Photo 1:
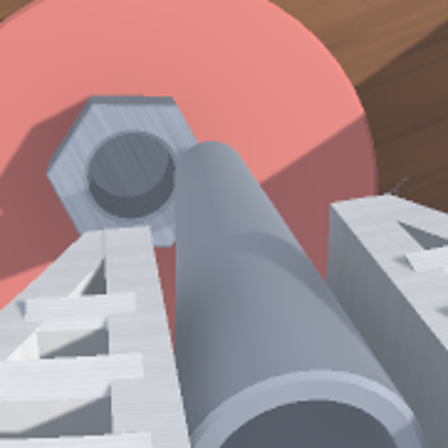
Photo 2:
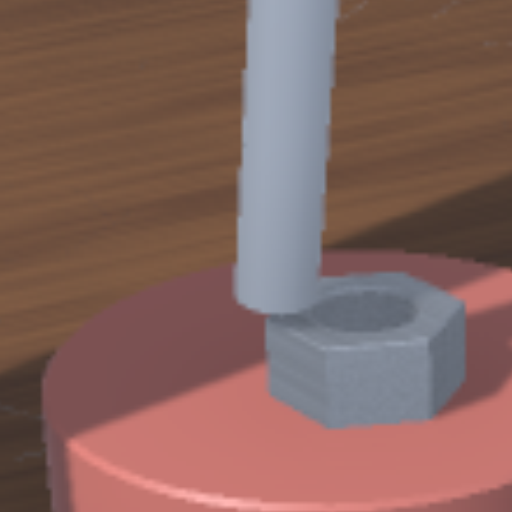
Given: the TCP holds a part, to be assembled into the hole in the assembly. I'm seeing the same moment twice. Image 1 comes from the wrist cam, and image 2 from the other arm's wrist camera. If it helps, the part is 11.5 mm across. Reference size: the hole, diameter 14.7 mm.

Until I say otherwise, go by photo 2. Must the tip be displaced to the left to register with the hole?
No
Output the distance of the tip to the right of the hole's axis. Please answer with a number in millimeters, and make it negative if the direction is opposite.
-12
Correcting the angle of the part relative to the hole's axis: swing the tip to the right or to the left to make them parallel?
Right
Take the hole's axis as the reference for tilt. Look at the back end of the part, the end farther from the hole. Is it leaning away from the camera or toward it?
Toward it
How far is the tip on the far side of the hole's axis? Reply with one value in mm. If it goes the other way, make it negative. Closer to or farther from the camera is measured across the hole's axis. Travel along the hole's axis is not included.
-2
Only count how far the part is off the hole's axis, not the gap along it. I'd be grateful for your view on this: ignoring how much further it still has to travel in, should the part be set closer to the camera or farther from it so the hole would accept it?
farther
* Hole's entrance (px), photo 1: (131, 177)
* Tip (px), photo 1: (210, 175)
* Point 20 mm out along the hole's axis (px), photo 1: (138, 206)
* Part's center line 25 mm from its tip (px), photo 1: (217, 199)
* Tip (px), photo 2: (276, 295)
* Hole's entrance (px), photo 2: (365, 308)
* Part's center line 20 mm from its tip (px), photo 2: (283, 165)
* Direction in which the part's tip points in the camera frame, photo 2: [-0.04, 0.89, 0.46]
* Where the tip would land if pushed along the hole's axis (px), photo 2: (277, 318)
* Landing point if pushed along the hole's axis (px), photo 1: (207, 171)
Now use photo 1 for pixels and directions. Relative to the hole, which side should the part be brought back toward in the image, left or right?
Left
